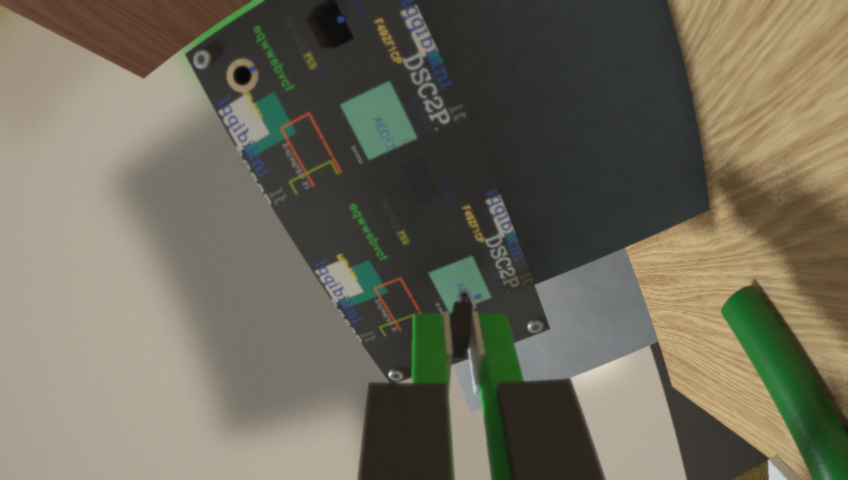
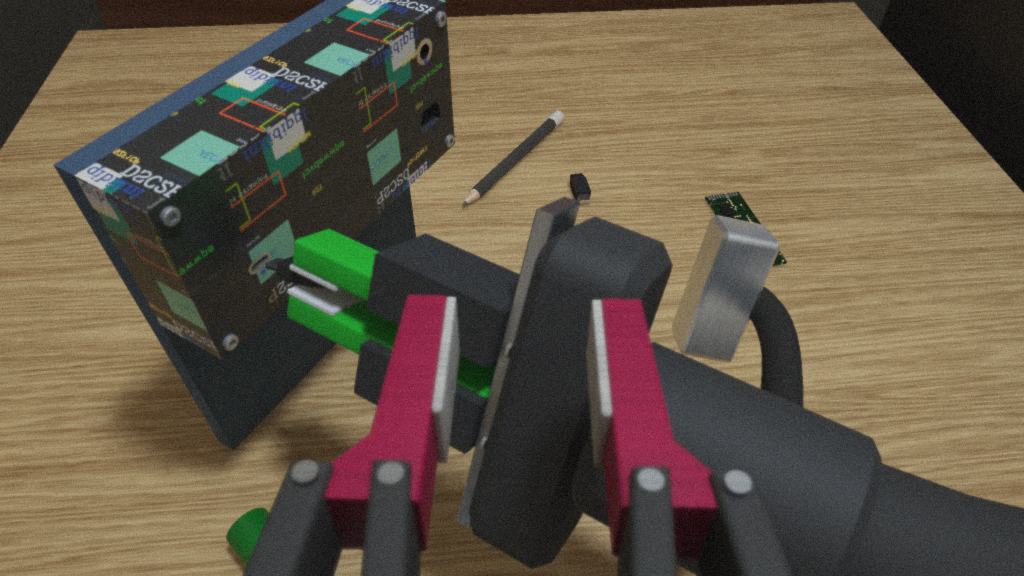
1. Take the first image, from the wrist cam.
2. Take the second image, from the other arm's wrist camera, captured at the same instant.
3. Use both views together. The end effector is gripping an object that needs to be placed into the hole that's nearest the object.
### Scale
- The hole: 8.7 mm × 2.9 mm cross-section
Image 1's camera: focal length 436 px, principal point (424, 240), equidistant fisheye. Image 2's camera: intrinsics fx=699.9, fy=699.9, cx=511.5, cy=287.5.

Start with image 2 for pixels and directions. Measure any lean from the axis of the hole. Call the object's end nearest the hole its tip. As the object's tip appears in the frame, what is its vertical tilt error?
Tip tilted down
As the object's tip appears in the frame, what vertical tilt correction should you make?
Tip tilted up
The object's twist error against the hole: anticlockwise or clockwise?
The twist error is clockwise.
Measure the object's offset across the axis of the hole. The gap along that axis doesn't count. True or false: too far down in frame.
False
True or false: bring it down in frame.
True
